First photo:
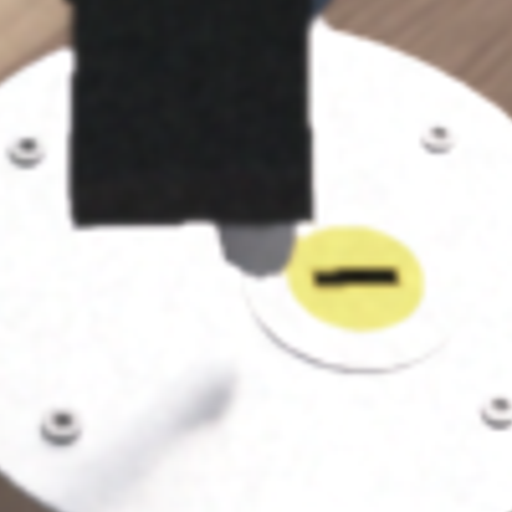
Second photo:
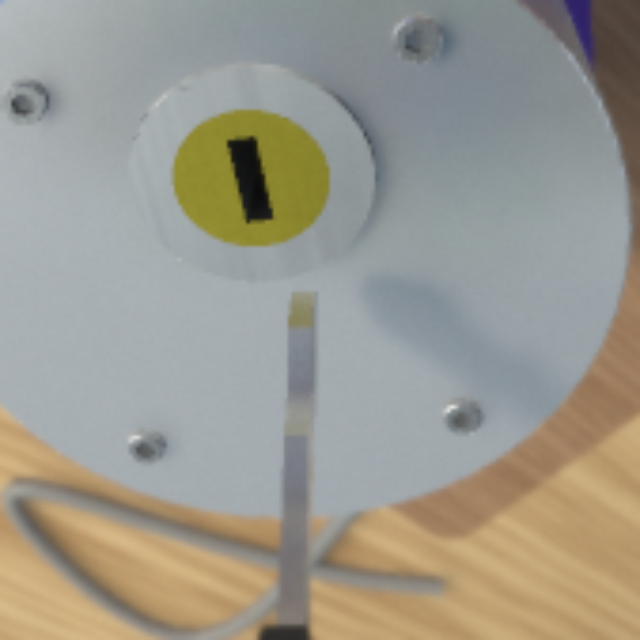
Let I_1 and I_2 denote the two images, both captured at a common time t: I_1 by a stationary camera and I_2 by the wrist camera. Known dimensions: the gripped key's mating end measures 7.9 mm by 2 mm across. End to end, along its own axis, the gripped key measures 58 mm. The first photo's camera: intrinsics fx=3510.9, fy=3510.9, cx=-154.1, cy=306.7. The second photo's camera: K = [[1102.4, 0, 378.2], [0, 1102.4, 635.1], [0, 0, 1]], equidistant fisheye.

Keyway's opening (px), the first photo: [355, 277]
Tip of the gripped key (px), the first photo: [267, 271]
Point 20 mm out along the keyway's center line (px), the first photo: [386, 138]
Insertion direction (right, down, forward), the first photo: [-0.03, 0.63, 0.78]
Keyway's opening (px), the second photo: [250, 180]
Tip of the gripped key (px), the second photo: [304, 300]
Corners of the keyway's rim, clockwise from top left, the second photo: [226, 140], [255, 136], [274, 219], [246, 222]
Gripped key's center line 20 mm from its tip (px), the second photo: [297, 491]
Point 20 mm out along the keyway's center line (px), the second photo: [220, 306]
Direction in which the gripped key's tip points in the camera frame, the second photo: [-0.01, -0.91, 0.41]
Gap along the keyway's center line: 5.6 mm
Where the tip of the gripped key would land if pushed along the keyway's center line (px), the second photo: [309, 266]
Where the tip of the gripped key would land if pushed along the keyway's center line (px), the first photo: [260, 309]

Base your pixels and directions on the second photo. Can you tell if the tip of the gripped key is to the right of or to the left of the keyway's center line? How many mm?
Right, 6.6 mm

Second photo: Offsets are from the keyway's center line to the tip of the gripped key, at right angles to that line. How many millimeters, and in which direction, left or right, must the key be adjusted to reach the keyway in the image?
6.6 mm, left

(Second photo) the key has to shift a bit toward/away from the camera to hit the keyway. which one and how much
toward, 8.0 mm

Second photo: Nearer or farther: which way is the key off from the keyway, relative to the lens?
Farther

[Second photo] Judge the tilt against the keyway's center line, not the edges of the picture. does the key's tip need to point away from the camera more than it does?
yes

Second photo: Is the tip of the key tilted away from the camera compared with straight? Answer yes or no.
no

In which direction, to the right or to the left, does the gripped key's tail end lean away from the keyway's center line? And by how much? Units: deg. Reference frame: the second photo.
Right, 4 degrees

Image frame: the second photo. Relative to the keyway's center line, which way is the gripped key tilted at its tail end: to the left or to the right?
Right

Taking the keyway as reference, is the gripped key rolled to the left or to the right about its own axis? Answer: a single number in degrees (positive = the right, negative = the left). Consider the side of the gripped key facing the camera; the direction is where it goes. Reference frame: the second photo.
8

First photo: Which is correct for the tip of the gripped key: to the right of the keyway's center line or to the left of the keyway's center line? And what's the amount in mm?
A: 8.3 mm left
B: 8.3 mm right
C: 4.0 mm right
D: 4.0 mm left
A
